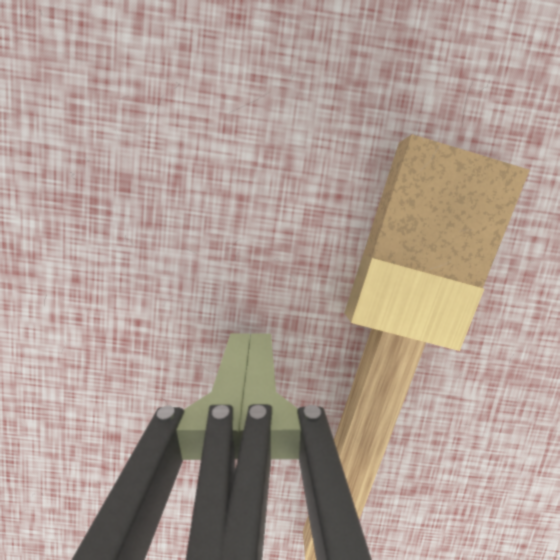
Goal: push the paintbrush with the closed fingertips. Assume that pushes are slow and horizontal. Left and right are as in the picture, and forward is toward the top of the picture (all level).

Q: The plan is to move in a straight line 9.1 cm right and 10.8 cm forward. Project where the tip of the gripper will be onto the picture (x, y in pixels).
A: (507, 51)

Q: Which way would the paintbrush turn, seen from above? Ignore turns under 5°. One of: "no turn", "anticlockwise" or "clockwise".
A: clockwise
